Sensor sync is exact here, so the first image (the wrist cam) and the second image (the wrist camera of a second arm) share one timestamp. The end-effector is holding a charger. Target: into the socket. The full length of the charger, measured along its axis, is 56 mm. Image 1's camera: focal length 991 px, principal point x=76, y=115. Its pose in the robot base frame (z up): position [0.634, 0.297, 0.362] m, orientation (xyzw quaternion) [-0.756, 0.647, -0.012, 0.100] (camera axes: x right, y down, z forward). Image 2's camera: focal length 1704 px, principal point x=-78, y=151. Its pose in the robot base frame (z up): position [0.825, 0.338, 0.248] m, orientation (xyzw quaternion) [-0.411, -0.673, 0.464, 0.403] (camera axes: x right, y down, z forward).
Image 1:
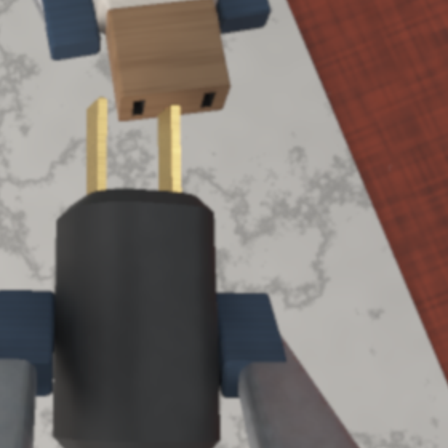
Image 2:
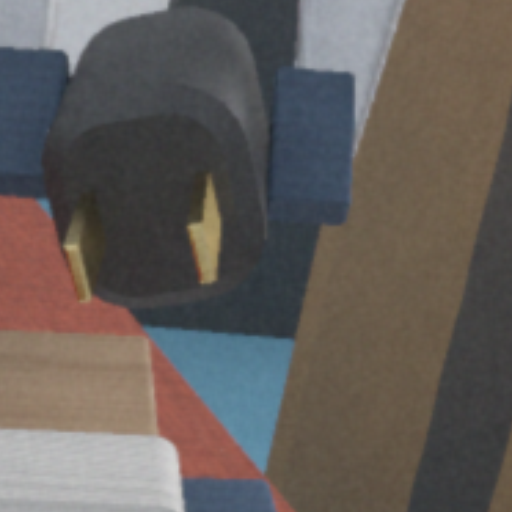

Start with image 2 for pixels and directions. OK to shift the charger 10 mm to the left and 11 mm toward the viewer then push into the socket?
Not yet. That move goes the wrong way. Swing the charger's back end 7° to the left and 7° toward the viewer, pivoting on its leading end. Roll it 16° anticlockwise, as seen from its back end. Move the charger 10 mm to the left and 11 mm away from the viewer. Then push it straight in.
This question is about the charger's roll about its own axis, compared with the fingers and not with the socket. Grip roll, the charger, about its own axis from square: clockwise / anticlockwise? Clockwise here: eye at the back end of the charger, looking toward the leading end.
clockwise
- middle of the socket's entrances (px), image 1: x=173, y=103
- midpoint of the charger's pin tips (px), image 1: x=132, y=105
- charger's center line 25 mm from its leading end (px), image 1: x=133, y=254
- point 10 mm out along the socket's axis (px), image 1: x=182, y=155
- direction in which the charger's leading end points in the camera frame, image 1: [0.01, -0.96, 0.28]
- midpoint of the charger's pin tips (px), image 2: x=138, y=264
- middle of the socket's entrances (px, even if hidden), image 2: x=48, y=381
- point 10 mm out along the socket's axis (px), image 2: x=48, y=330
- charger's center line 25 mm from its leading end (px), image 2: x=156, y=180
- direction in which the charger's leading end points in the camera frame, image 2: [-0.20, 0.32, -0.93]
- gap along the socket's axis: 4 mm
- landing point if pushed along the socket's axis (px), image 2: x=140, y=285
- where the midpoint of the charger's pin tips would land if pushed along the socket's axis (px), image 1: x=129, y=82
